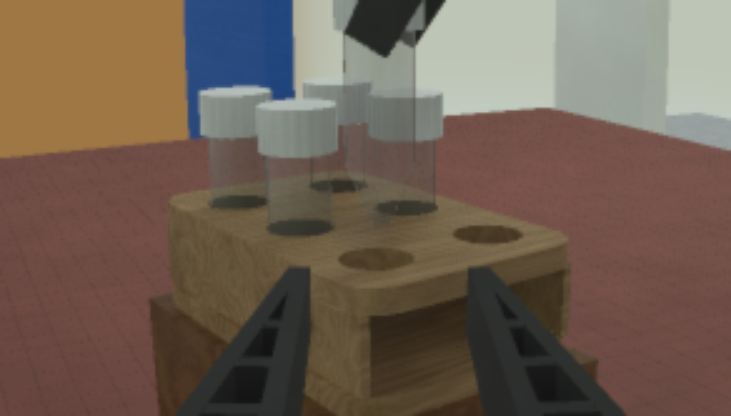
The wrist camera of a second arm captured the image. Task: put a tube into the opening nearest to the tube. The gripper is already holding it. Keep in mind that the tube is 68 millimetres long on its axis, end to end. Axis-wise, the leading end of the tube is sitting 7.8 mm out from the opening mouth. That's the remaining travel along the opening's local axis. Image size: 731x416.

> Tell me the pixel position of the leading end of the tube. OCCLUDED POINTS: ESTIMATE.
(381, 225)
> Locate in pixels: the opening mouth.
(376, 258)
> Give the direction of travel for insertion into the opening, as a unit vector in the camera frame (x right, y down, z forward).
[0.01, 0.98, 0.22]
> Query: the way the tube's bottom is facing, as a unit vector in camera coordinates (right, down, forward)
[0.01, 0.98, 0.22]
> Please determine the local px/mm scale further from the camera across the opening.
1.1
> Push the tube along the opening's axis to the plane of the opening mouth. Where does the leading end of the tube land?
(381, 252)
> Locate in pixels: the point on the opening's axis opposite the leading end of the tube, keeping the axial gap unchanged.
(376, 231)
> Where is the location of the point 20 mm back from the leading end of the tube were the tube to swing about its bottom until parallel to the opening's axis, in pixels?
(380, 154)
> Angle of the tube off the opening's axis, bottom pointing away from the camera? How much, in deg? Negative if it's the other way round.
0.0
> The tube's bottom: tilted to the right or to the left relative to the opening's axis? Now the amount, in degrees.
0.0°
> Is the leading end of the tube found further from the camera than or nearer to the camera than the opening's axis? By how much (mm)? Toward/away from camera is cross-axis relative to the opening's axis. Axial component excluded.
Hard to tell from this view: probably between 2 mm further and 13 mm further. A closer look or another angle would help.
